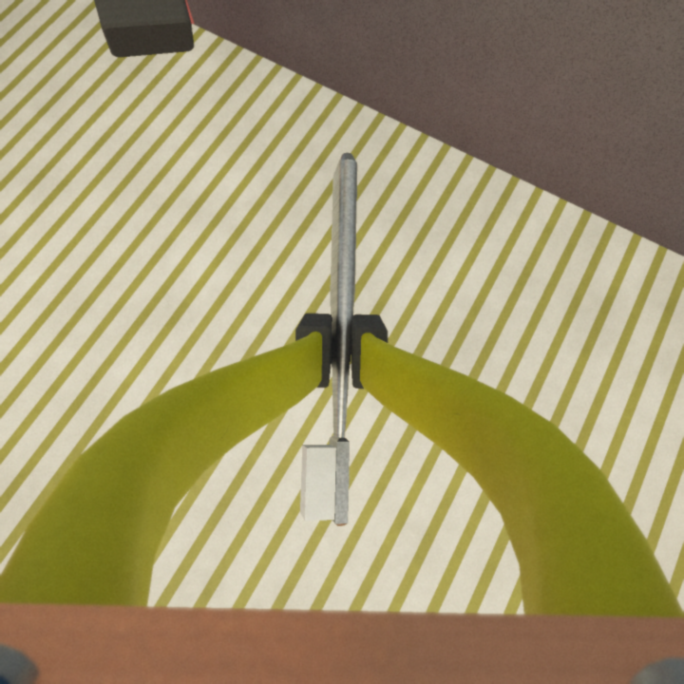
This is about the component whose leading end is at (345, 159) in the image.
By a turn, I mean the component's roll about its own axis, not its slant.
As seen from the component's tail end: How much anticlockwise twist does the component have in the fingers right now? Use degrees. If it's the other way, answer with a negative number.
-14
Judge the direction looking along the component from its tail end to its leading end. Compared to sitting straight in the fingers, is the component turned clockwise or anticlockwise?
Clockwise
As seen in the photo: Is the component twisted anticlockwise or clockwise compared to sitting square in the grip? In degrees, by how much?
Clockwise, 14°
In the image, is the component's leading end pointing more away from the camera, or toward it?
Away
